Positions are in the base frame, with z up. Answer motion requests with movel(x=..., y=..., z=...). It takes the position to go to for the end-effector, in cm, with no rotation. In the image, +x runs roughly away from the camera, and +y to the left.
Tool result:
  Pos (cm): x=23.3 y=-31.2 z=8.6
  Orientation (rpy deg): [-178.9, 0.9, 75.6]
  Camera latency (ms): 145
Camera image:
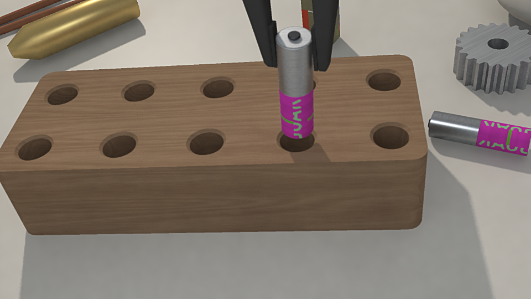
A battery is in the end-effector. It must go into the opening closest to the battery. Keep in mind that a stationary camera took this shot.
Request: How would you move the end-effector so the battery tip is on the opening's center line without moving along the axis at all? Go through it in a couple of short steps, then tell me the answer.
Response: Now at x=23.3 y=-31.2 z=8.6
Move by x=0.0 y=0.1 z=0.0
x: 23.3 + 0.0 = 23.3
y: -31.2 + 0.1 = -31.1
z: 8.6 + 0.0 = 8.6
Answer: movel(x=23.3, y=-31.1, z=8.6)
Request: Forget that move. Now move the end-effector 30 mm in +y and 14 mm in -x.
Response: movel(x=21.9, y=-28.2, z=8.6)
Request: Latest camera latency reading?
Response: 145 ms
